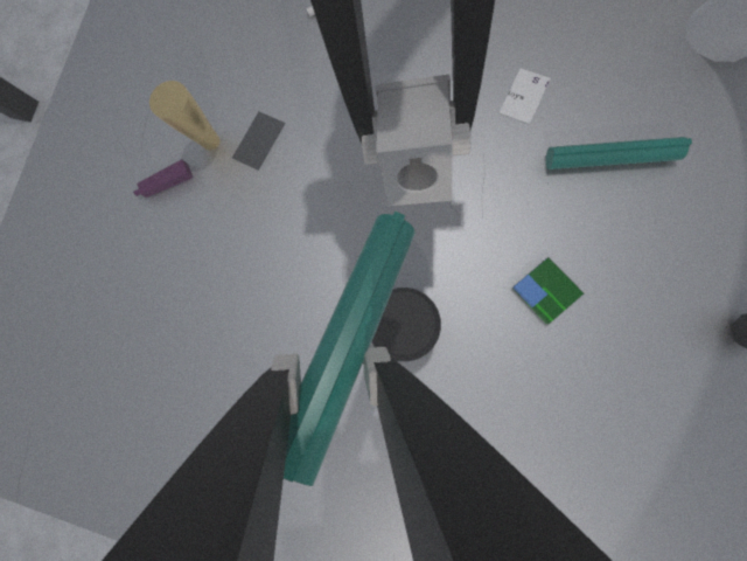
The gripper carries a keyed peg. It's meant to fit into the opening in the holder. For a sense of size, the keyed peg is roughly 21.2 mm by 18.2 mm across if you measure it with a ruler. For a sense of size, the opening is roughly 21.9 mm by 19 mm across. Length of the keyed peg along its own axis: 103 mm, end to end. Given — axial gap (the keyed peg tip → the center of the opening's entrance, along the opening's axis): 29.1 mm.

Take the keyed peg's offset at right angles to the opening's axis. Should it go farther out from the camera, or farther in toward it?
Farther out from the camera, 2.4 mm.
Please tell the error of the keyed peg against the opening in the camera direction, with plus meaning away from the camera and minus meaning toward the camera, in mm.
-2.4 mm
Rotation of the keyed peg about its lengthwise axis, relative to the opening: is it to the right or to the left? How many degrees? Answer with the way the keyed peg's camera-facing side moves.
18.2° right
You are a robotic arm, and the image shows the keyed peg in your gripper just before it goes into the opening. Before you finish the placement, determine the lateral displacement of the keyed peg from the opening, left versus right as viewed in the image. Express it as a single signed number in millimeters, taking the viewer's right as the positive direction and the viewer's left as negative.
-10.1 mm
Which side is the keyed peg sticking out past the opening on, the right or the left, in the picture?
left
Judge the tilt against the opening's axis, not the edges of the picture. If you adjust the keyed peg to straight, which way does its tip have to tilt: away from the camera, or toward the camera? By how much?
Away from the camera, 2.3 degrees
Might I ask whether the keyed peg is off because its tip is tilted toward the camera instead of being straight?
Yes
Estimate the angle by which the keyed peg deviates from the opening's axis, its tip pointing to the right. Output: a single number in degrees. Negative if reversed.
20.1
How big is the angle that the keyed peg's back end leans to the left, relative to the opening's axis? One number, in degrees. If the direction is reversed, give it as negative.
20.1
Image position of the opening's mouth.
x=417, y=178
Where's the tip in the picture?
x=395, y=227
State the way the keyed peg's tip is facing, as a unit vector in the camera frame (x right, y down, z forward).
[0.37, -0.86, 0.36]
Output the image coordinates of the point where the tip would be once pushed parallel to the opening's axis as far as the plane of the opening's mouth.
x=395, y=175
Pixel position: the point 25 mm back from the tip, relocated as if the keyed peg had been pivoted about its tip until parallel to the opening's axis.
x=394, y=278
